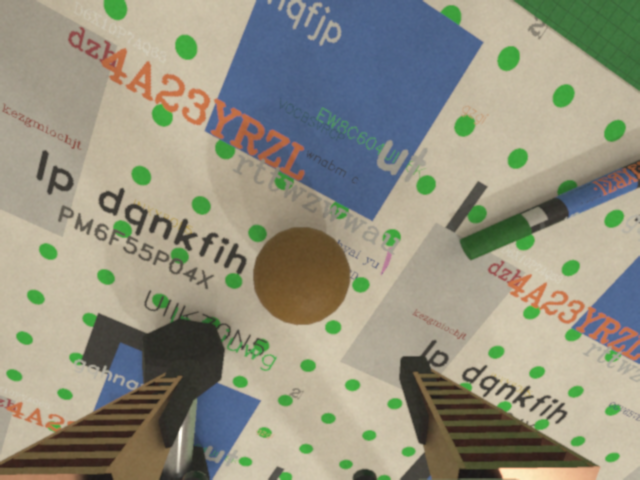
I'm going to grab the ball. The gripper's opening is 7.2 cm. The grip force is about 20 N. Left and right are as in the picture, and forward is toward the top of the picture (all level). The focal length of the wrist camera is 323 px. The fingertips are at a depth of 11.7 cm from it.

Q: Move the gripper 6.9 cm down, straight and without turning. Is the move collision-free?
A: Yes.

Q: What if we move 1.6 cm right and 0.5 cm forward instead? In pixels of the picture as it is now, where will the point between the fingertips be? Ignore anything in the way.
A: [342, 359]

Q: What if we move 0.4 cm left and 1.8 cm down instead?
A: [293, 338]

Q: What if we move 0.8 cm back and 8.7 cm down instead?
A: [308, 280]
